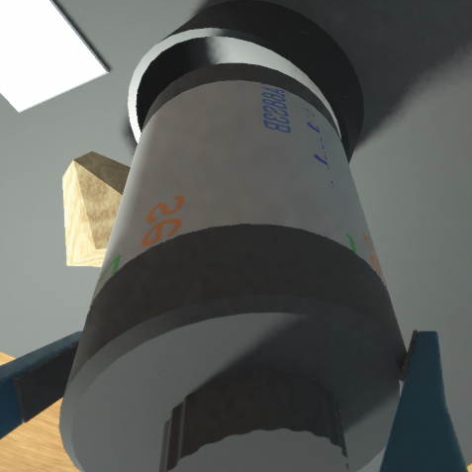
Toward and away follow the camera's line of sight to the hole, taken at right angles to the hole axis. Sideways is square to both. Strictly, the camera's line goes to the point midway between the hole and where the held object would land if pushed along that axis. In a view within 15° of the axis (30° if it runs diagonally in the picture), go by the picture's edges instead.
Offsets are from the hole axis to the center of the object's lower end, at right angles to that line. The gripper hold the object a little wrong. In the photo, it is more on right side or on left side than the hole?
Right side
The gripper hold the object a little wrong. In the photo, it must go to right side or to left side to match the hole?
Left side
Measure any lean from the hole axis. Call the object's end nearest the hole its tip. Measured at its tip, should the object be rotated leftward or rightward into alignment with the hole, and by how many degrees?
Rightward, 14°
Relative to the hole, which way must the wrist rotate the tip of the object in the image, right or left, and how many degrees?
Right, 14 degrees
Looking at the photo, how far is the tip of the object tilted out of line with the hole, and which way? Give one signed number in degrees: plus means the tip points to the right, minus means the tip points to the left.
-14°
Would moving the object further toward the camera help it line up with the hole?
No
